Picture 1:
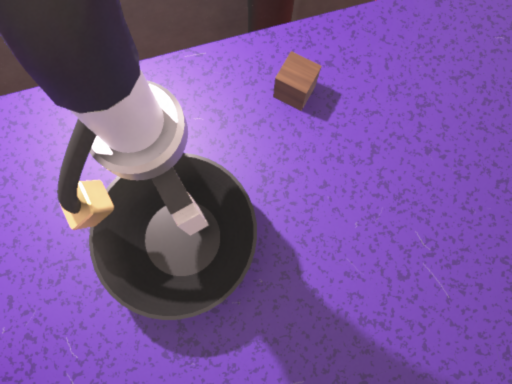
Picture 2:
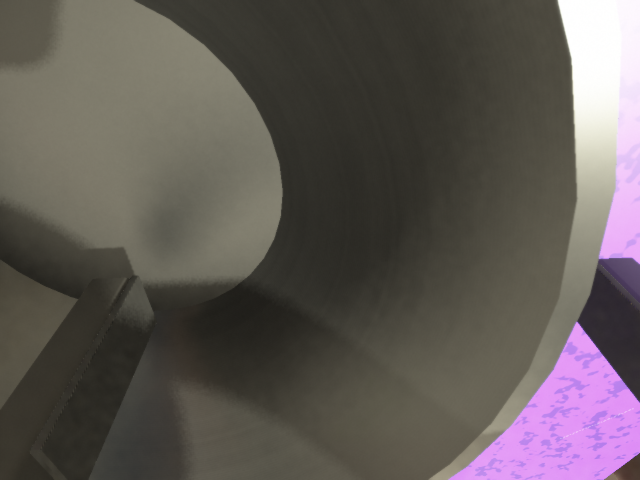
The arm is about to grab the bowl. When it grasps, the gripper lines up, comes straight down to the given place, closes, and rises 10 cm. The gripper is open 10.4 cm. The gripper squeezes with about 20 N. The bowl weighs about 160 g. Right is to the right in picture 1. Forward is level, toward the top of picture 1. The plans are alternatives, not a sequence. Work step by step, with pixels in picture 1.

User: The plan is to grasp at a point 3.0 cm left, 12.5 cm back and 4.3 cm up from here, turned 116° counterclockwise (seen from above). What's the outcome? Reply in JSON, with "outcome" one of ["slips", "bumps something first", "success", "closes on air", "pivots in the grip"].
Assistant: Open fingertips: (89, 349) and (160, 251)
Their height above the table: 6.0 cm
Way in: clear.
Between the pads: nothing. They close 0.5 cm short of it.
Answer: {"outcome": "closes on air"}

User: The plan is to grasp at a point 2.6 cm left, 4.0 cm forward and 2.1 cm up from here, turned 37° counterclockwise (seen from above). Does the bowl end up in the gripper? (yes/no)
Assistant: Open fingertips: (105, 119) and (192, 155)
Their height above the table: 3.8 cm
Way in: a finger hits the bowl at (187, 156).
Answer: no
